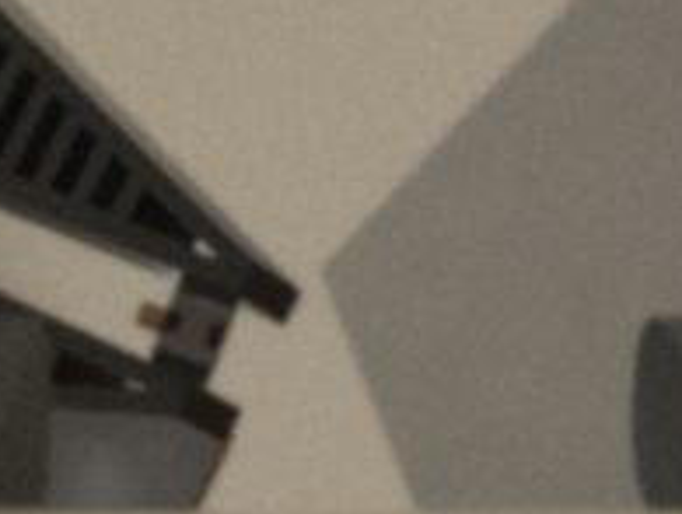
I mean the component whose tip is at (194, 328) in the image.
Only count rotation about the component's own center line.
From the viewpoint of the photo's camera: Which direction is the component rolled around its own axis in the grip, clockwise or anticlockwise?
anticlockwise
